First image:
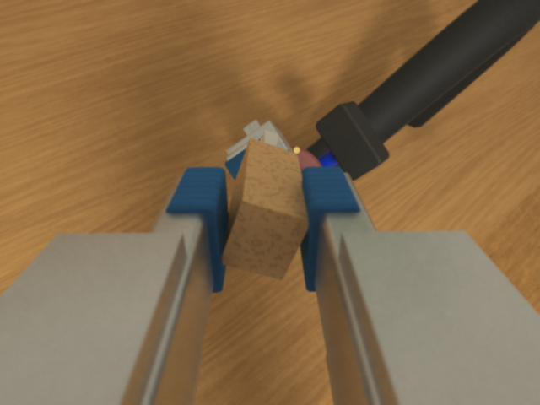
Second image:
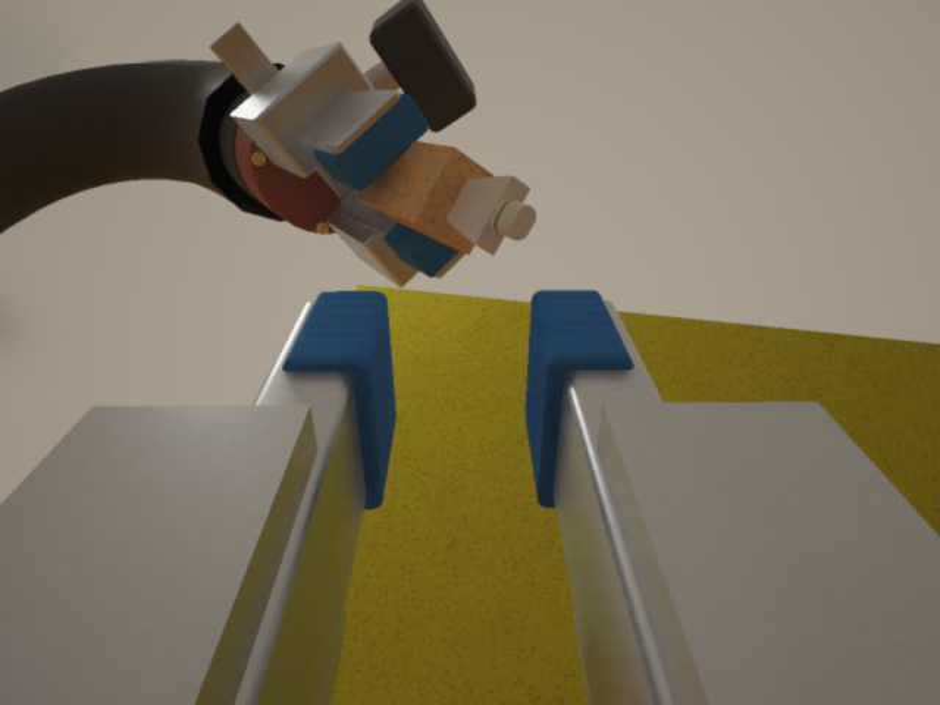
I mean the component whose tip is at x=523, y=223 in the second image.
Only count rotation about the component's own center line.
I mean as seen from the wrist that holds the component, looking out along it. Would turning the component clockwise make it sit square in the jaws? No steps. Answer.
no

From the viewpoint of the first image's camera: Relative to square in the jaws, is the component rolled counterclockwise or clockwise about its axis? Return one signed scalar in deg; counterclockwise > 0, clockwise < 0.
-20

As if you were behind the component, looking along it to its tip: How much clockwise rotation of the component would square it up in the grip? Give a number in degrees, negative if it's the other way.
-20

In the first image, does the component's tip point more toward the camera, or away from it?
away
